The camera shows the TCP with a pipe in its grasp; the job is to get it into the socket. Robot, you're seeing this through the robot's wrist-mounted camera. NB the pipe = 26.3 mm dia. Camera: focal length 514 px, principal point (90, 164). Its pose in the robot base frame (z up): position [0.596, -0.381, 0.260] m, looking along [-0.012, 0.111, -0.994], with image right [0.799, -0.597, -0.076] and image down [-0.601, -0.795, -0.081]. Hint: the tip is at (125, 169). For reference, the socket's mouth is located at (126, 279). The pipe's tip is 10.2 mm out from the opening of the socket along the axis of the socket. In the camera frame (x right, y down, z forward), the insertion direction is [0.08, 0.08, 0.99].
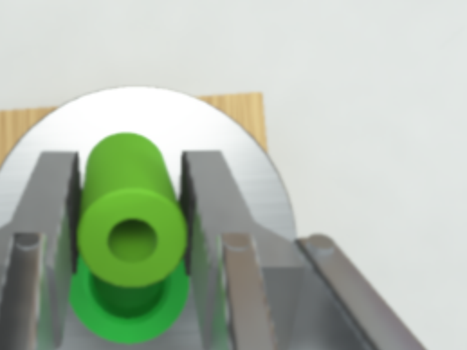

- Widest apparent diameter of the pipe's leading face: 81 px
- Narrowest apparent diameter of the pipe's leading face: 75 px
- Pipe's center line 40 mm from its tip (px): (130, 224)
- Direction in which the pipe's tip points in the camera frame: [0.03, -0.34, 0.94]
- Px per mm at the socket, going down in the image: 3.0
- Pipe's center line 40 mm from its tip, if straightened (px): (124, 158)
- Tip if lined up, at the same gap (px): (126, 284)
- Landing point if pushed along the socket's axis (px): (125, 171)
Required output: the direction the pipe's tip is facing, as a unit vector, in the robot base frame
[0.21, 0.35, -0.91]
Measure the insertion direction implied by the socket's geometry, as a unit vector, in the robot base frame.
[0.00, 0.00, -1.00]
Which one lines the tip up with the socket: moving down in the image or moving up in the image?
Down
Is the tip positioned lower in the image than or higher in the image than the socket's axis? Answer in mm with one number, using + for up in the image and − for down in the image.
+36.8
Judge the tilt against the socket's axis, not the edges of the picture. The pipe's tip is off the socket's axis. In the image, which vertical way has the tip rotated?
Up
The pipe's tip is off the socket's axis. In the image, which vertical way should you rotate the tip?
Down
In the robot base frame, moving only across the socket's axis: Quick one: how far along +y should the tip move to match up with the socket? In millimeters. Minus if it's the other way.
-29.6
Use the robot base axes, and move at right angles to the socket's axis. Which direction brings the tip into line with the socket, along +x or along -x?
-x
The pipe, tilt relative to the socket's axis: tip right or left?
Left
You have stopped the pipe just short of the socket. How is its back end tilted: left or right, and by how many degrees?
Right, 2°
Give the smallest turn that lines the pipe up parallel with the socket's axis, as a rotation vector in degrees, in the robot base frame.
[-21, 13, 0]
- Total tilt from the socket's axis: 24°
